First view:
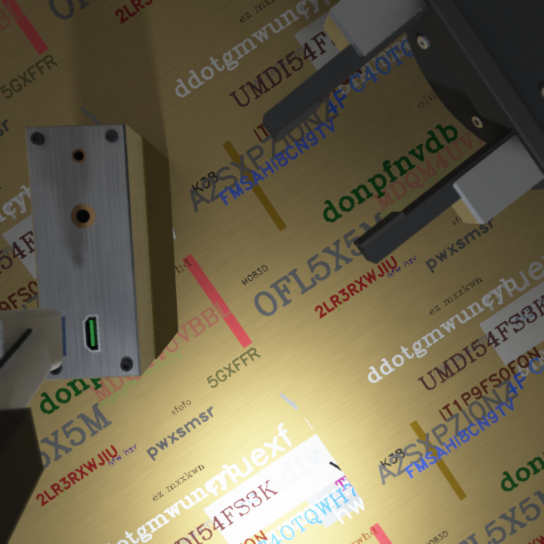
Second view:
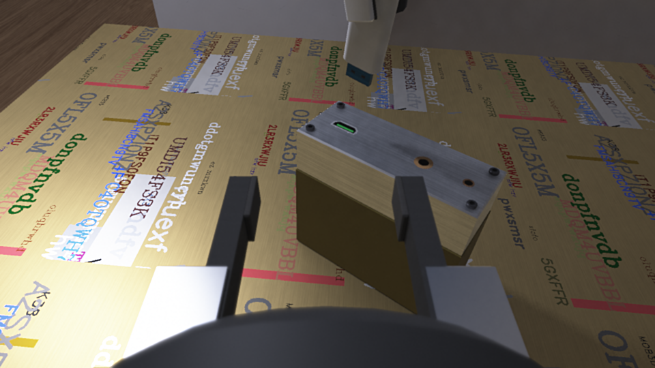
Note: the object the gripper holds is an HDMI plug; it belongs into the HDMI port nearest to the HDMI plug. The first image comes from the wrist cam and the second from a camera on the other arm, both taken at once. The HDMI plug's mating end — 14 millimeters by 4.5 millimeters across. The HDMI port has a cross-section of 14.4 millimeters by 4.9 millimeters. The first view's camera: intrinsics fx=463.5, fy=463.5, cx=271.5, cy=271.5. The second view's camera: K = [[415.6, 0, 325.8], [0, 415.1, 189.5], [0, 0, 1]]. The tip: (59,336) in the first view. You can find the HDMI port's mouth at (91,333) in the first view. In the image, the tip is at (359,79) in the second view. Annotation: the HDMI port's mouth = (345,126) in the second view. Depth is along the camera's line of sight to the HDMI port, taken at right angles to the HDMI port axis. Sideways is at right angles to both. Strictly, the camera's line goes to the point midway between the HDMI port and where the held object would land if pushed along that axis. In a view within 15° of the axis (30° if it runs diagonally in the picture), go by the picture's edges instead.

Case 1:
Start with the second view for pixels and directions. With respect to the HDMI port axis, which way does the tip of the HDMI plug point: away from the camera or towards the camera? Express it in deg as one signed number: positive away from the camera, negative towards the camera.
7

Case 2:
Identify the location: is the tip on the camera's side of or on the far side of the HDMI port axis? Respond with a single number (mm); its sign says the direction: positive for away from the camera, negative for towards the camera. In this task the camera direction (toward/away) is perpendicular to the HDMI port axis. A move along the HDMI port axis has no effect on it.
-3.3

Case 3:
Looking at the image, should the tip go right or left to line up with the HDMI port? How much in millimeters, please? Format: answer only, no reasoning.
5.0 mm left

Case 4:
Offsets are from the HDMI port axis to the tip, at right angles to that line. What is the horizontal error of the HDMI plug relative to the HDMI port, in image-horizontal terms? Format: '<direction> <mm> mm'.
right 5.0 mm

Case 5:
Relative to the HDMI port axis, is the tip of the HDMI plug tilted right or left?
left

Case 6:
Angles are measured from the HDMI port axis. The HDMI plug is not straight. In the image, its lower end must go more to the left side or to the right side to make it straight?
right
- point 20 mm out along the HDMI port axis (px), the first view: (73,344)
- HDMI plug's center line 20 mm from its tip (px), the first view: (36,341)
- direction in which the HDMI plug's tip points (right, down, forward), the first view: [-0.09, 0.05, 0.99]
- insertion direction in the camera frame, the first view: [-0.04, -0.08, 1.00]
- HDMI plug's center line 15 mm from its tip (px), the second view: (364,53)
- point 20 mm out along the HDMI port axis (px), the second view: (347,96)
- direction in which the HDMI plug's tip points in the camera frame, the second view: [-0.11, 0.63, 0.77]
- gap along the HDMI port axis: 32.4 mm
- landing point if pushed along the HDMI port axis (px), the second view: (353,131)
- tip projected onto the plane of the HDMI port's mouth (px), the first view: (91,319)

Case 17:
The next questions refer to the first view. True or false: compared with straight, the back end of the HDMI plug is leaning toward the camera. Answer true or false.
true

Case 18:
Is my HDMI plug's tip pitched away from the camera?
Yes.

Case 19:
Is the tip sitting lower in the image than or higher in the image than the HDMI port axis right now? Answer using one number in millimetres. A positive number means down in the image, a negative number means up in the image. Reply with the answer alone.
-5.2

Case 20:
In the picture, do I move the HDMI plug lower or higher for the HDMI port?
Move it lower in the picture.
